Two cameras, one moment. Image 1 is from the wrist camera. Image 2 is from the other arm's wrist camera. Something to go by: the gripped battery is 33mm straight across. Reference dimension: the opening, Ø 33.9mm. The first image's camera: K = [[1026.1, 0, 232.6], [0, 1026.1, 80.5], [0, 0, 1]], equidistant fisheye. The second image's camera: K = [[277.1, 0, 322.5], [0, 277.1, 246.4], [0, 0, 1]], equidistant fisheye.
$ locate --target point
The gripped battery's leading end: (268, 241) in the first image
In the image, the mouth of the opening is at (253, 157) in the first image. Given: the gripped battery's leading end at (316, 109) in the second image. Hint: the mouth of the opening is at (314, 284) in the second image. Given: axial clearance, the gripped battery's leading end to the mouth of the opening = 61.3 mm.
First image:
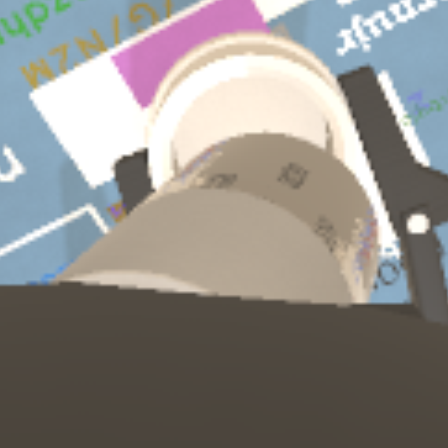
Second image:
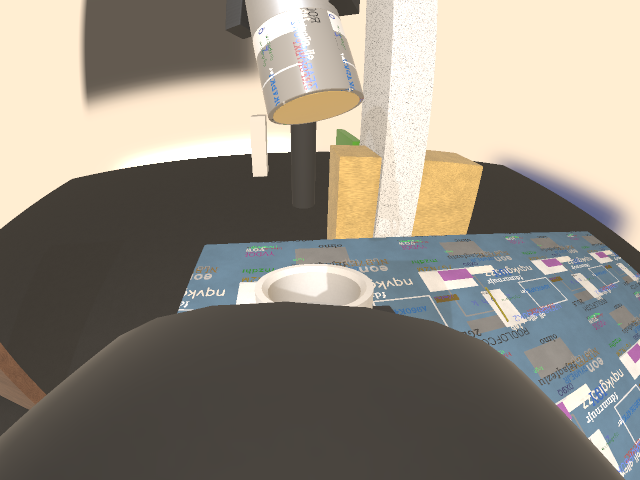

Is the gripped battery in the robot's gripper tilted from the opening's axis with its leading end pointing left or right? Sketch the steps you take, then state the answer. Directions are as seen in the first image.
Leading end at (268, 241)
20 mm back along its center line: (239, 288)
If it were straight, that would be at (276, 293)
The difference has a component of 37.6 px left
At about 7.78 px/mm, that's 37.6 / 7.78 = 4.8 mm
Its rear end leans asin(4.8 / 20) = 14° that way, so its leading end points right
So: right
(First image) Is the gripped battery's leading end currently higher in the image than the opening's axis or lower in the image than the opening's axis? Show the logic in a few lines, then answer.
Leading end at (268, 241), opening at (253, 157)
Gap along the axis ≈ 61.3 mm
Pushed straight in, it lands at (253, 141)
Its miss has a component of 16.5 px toward the top of the picture
Scale that way ≈ 4.72 px/mm
Offset = 16.5 / 4.72 = 3.5 mm
So: higher
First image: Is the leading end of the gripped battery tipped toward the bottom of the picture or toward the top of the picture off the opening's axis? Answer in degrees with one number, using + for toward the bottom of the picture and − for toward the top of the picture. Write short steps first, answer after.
Leading end at (268, 241)
20 mm back along its center line: (239, 288)
If it were straight, that would be at (276, 293)
The difference has a component of 3.5 px toward the top of the picture
At about 7.16 px/mm, that's 3.5 / 7.16 = 0.5 mm
Its rear end leans asin(0.5 / 20) = 1° that way, so its leading end points toward the bottom of the picture
So: 1
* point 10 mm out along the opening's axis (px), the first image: (255, 170)
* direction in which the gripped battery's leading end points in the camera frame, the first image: [0.22, -0.15, 0.96]
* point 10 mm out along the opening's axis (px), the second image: (313, 257)
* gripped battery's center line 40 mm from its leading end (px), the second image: (293, 19)
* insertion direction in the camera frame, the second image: [0.00, 0.96, 0.29]
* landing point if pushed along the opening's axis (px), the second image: (317, 280)
